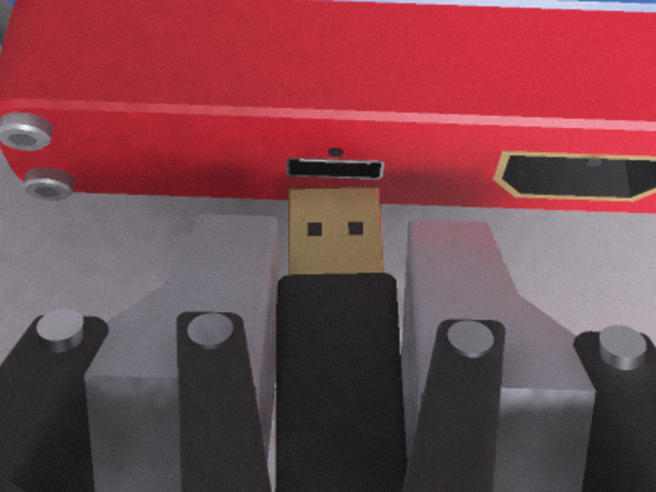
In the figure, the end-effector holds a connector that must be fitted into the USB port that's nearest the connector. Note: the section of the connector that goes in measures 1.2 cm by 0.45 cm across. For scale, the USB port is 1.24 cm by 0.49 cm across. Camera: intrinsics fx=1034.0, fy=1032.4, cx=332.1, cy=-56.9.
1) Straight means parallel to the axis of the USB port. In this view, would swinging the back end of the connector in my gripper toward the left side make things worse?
No
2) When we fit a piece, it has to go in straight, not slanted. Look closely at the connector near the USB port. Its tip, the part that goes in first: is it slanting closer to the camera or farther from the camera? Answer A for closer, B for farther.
A
